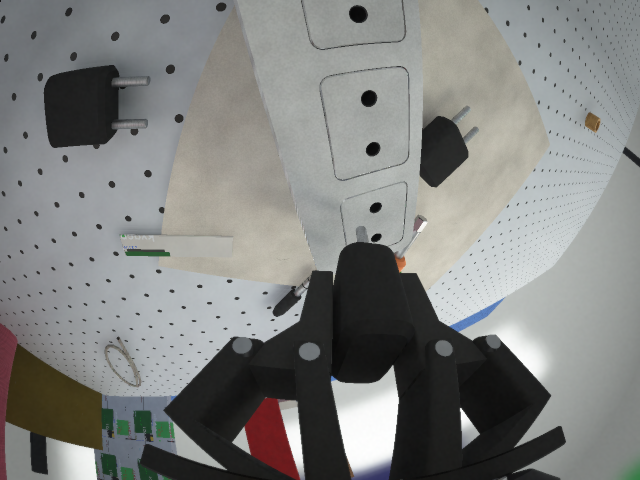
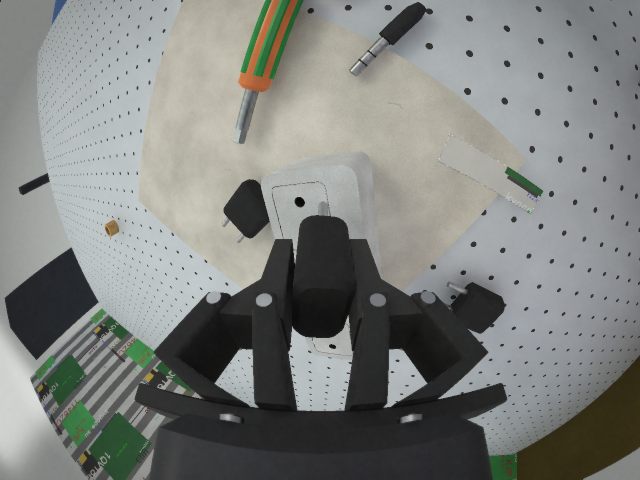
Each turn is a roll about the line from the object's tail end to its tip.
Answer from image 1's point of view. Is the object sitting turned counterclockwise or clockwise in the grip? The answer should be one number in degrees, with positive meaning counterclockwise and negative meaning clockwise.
-6
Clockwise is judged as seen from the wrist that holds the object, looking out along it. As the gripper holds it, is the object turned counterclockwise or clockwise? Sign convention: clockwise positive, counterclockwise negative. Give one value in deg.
6
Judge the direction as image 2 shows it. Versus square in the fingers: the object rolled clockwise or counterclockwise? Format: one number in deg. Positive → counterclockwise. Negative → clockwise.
-6
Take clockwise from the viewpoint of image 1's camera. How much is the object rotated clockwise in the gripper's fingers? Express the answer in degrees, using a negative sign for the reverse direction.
6
